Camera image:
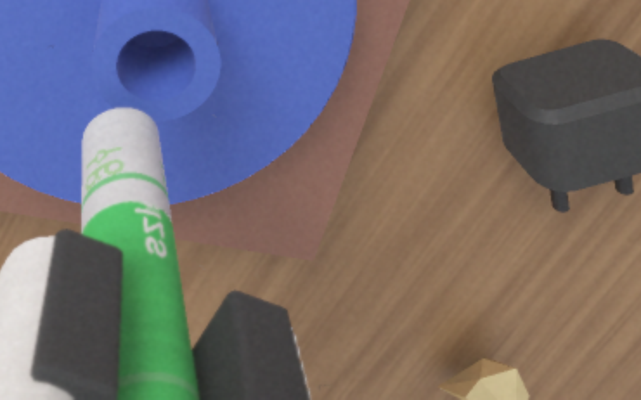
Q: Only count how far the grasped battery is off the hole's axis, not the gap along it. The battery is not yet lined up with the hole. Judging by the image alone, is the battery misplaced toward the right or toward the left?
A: Toward the left

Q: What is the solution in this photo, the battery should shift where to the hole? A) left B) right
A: B

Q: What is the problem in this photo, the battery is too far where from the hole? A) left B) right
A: A

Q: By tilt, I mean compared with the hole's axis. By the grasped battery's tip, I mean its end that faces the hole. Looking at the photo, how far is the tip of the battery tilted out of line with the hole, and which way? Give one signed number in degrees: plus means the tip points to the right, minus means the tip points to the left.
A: -5°

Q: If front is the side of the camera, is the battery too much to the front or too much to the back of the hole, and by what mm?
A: Too much to the back, 13.0 mm.

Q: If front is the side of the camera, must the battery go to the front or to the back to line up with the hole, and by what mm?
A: To the front, 13.0 mm.

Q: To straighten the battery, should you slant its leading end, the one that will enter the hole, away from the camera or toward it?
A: away
